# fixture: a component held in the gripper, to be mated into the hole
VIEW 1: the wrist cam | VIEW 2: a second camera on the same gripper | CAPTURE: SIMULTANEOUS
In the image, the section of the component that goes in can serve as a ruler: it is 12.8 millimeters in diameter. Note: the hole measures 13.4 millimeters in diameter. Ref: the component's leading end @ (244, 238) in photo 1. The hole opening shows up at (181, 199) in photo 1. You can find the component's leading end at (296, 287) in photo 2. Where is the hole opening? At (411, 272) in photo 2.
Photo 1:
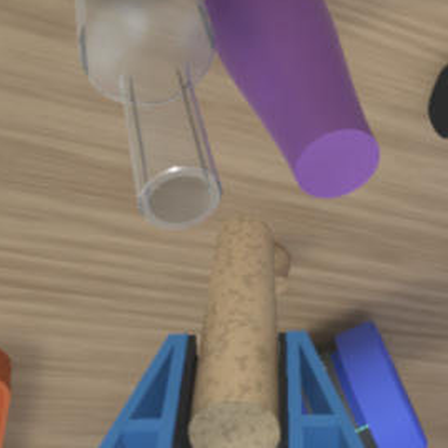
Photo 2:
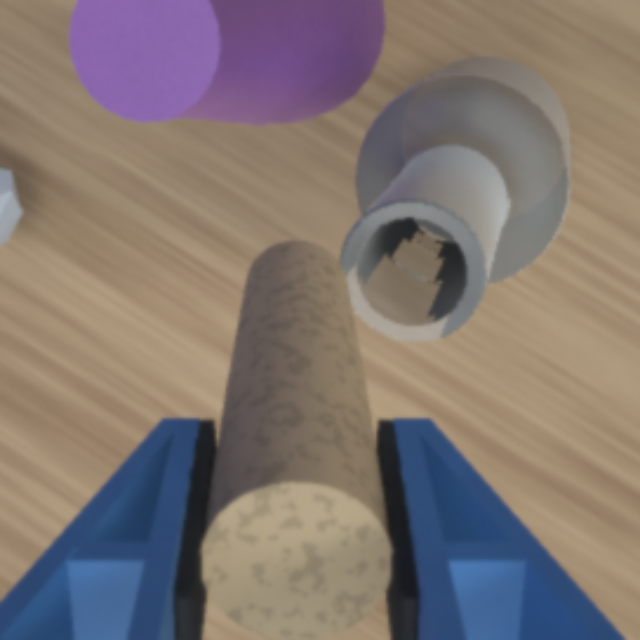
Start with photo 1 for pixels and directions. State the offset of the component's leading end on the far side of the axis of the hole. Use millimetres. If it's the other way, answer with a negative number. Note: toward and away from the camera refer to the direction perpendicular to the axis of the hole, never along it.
2.3
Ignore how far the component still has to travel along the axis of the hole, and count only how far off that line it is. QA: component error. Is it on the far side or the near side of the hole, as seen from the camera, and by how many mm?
Far side, 2.3 mm
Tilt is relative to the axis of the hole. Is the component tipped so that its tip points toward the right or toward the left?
Its tip points toward the right.
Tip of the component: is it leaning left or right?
Right.
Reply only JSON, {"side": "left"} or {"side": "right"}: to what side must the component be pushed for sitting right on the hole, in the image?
{"side": "left"}
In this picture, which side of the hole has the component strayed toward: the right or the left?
It has strayed toward the right.
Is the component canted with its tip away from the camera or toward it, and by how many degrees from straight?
Tip away from the camera, 11°
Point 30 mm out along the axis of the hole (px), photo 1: (205, 315)
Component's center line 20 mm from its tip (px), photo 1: (241, 310)
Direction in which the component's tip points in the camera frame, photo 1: [-0.02, -0.40, 0.91]
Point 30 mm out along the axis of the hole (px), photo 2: (366, 355)
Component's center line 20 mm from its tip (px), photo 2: (296, 381)
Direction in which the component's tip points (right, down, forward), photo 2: [0.00, -0.34, 0.94]
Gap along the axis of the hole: 13.3 mm
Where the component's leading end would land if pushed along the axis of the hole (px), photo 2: (323, 258)
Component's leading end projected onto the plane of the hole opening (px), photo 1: (231, 193)
